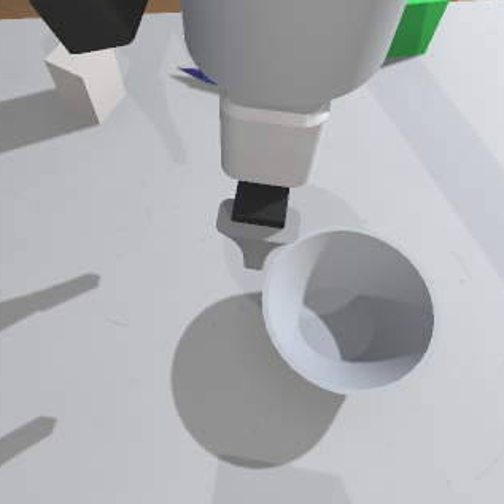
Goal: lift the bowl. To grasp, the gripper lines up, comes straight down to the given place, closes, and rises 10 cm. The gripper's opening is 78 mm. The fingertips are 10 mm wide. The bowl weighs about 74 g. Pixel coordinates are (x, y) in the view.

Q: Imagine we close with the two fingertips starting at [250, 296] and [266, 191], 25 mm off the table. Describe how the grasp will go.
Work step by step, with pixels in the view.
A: Way in: clear.
Between the pads: nothing. They close 2 mm to the side of it.
Answer: The fingers miss it, and close on air.
